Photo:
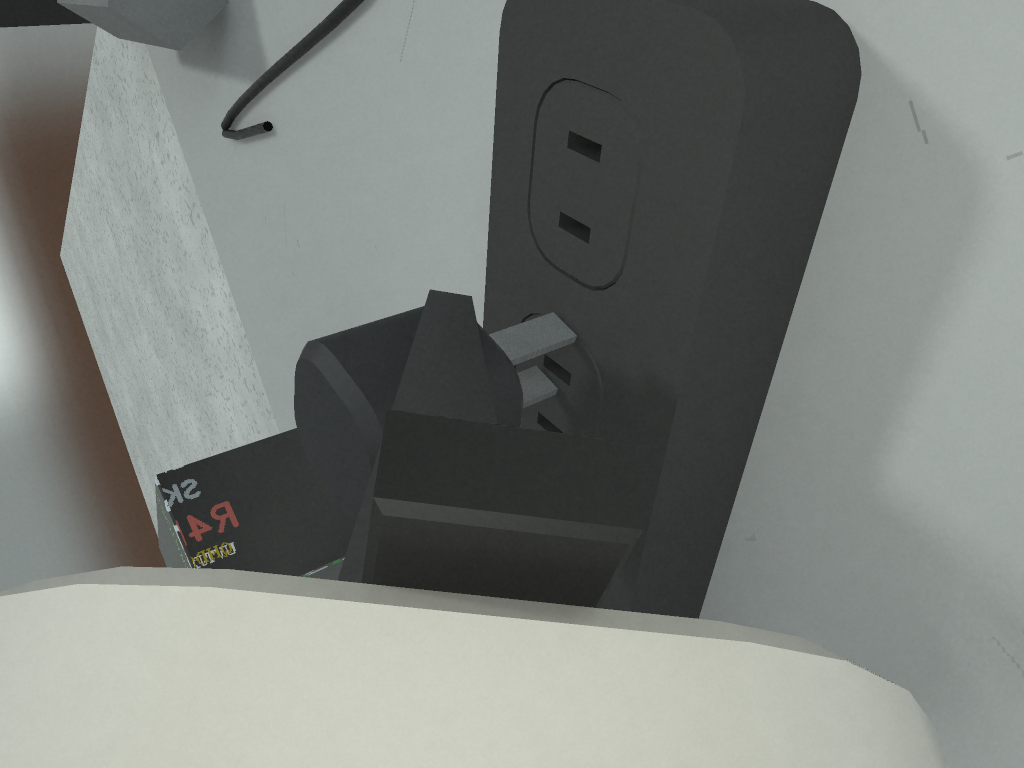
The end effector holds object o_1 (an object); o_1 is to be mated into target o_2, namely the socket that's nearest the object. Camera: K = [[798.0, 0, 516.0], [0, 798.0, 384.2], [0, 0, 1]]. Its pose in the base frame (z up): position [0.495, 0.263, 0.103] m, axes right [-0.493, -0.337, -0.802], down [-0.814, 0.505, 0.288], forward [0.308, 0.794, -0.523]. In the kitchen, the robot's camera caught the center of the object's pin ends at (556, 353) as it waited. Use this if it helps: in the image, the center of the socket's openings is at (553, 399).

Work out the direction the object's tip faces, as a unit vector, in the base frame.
[0.04, 0.01, -1.00]
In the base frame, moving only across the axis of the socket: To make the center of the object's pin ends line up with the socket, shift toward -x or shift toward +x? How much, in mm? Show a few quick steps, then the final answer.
Move toward the bottom of the picture ≈ 7.4 mm, along [-0.94, 0.35, 0.00]
Move further from the camera ≈ 6.1 mm, along [0.35, 0.94, 0.00]
x: 7.4 × -0.94 + 6.1 × 0.35 = -4.8 mm
Final answer: -x, 4.8 mm
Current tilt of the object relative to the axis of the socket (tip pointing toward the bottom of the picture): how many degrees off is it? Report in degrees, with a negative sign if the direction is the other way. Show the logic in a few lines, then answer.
Tip at (556, 353)
30 mm back along its center line: (407, 411)
If it were straight, that would be at (403, 406)
The difference has a component of 5.9 px toward the bottom of the picture
At about 6.58 px/mm, that's 5.9 / 6.58 = 0.9 mm
Its tail end leans asin(0.9 / 30) = 2° that way, so its tip points toward the top of the picture
Final answer: -2
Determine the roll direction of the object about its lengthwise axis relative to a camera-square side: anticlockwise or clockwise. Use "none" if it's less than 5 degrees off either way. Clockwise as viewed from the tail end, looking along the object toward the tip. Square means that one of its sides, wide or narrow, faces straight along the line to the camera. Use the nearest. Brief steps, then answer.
Across its tip, its midline runs from (545, 342) to (567, 365)
Square to the camera, that would run from (549, 336) to (562, 370)
So it's rolled about 35° anticlockwise
Final answer: anticlockwise
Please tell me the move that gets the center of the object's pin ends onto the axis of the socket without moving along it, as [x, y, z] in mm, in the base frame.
[-4.7, 8.3, 0.0]
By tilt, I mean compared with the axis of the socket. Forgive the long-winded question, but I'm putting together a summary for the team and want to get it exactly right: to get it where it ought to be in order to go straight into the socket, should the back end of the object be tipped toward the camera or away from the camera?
Away
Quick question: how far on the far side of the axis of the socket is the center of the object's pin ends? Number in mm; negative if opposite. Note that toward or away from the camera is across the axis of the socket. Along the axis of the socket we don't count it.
-6.1
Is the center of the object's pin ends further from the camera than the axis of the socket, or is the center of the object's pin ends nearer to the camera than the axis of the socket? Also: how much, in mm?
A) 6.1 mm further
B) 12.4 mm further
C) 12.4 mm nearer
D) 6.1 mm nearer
D
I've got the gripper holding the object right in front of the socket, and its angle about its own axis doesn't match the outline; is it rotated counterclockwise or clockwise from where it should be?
It's rotated 13° clockwise from where it should be.
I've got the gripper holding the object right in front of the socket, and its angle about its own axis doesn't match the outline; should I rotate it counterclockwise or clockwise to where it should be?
Rotate it 13° counterclockwise.
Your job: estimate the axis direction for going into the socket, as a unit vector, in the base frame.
[0.00, 0.00, -1.00]
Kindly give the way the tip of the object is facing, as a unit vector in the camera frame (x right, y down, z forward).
[0.78, -0.31, 0.55]
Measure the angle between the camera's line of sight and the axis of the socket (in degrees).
56 degrees
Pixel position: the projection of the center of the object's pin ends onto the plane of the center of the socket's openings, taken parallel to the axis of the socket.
(557, 353)
